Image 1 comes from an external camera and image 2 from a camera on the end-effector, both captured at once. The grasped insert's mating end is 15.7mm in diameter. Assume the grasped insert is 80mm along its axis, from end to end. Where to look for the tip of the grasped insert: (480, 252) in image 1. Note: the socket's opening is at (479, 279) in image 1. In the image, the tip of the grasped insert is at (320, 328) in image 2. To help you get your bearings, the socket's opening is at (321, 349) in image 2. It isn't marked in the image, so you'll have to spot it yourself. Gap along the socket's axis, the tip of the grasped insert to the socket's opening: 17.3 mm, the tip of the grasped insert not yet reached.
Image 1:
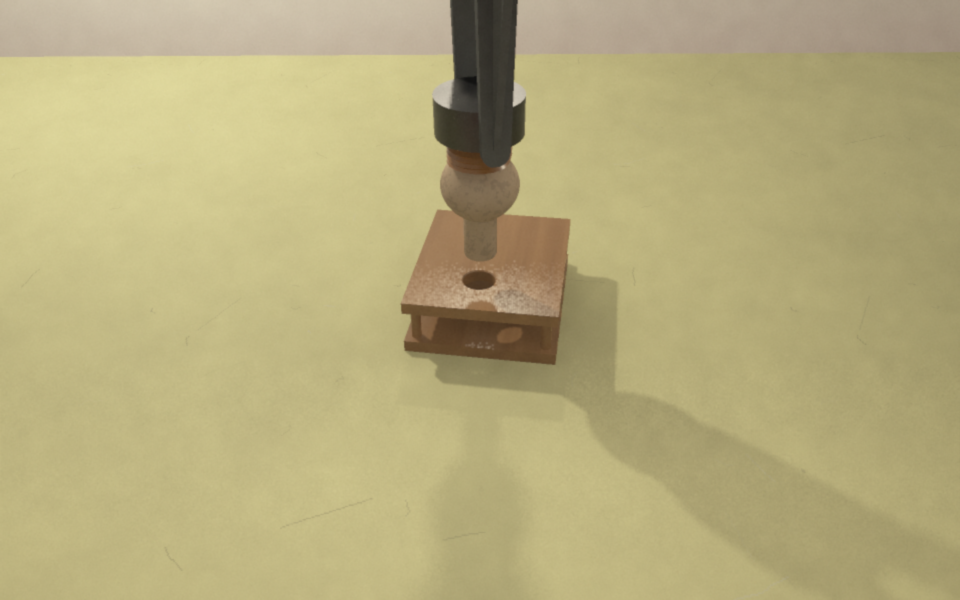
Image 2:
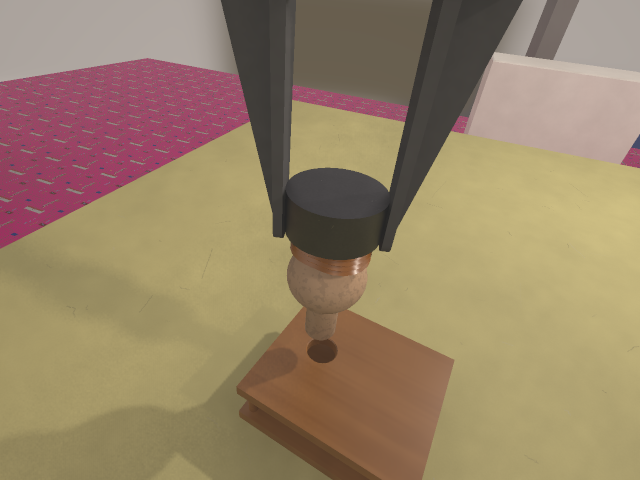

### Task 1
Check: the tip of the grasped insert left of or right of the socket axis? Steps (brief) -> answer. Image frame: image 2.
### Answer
Lower end at (320, 328), socket at (321, 349)
Gap along the axis ≈ 17.3 mm
Pushed straight in, it lands at (317, 349)
Its miss has a component of 4.6 px left
Scale that way ≈ 1.84 px/mm
Offset = 4.6 / 1.84 = 2.5 mm
=> Left
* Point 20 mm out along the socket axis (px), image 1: (478, 245)
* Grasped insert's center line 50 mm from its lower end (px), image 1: (479, 158)
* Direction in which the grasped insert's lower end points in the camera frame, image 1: [0.01, 0.81, 0.59]
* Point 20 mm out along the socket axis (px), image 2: (325, 325)
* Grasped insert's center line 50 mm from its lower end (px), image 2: (330, 252)
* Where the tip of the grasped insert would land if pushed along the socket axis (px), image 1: (480, 282)

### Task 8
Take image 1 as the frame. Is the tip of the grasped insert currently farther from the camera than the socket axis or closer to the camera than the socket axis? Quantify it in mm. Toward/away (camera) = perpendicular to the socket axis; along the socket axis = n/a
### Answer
Closer, 2.4 mm
